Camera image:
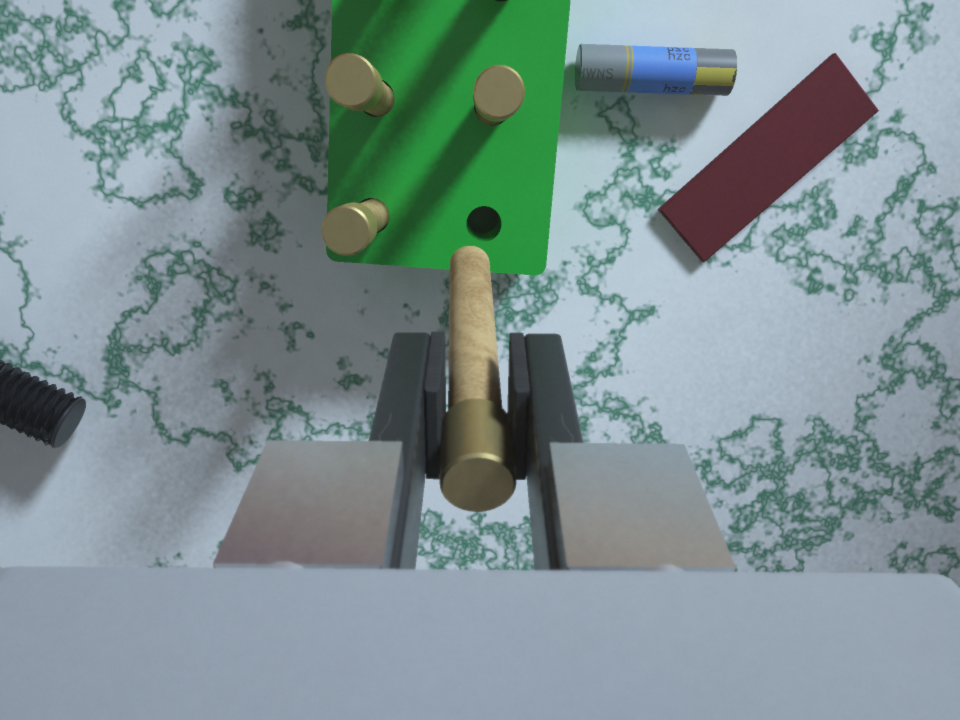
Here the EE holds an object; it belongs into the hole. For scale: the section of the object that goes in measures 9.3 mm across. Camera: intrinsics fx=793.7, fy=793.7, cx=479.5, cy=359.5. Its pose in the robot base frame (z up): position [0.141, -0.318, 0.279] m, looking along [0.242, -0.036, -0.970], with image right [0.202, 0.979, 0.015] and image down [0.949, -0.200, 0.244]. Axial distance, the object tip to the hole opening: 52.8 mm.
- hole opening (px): [483, 223]
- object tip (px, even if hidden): [469, 262]
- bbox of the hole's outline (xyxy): [466, 206, 501, 241]
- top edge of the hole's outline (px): [484, 206]
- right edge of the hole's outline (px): [501, 223]
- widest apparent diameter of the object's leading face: 31 px
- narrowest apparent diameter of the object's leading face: 28 px
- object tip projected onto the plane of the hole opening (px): [469, 240]

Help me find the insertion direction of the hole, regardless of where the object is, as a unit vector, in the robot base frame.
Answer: [0.00, 0.00, -1.00]

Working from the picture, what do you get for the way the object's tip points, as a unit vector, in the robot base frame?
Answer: [-0.30, 0.05, -0.95]

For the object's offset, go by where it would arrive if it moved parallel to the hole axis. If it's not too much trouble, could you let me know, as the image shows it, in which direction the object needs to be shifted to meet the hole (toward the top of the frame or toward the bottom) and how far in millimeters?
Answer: Toward the top of the frame, 4.9 mm

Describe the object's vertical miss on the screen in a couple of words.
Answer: Too far down

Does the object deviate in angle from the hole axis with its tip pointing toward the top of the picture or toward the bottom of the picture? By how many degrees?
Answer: up, 17°

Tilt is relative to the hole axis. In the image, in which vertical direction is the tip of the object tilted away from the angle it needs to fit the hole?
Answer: Up

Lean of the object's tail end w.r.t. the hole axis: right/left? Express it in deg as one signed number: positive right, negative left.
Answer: 1

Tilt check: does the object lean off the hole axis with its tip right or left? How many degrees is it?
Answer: left, 1°

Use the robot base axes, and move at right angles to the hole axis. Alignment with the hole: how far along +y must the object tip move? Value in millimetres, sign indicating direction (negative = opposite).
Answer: 5.3
